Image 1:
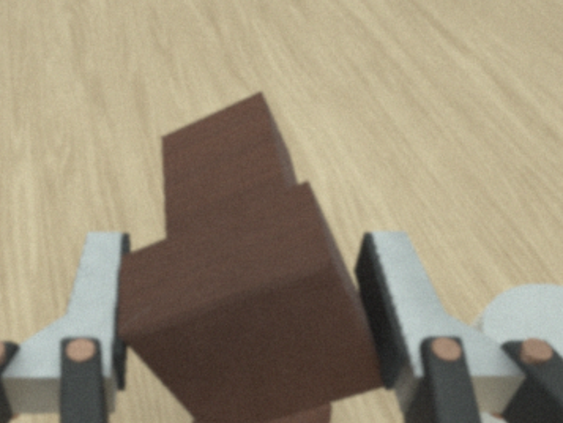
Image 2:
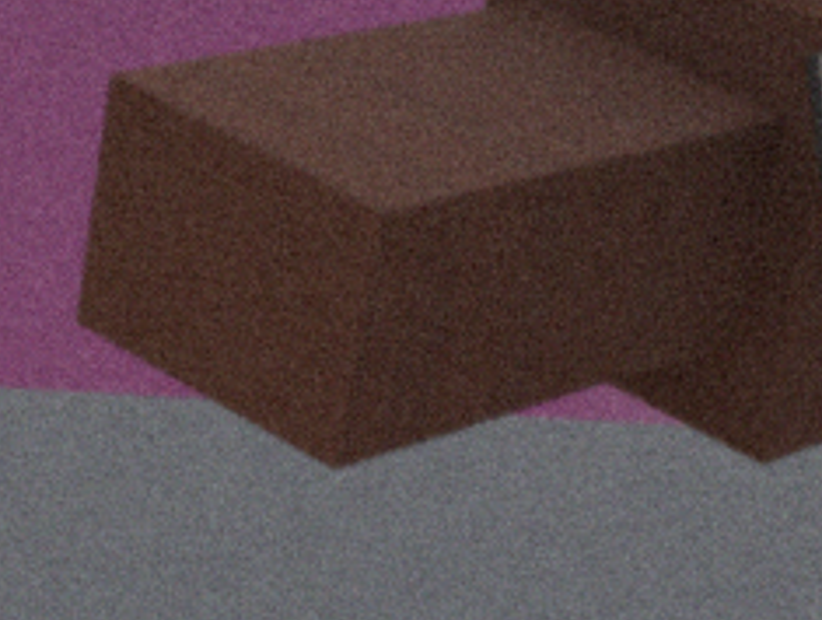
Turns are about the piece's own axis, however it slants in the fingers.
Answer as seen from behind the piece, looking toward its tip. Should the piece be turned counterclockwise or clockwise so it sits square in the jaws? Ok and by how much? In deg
Clockwise, 27°

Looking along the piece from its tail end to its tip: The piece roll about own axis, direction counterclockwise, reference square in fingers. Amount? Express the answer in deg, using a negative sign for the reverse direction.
27

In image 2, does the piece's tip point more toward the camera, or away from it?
Toward
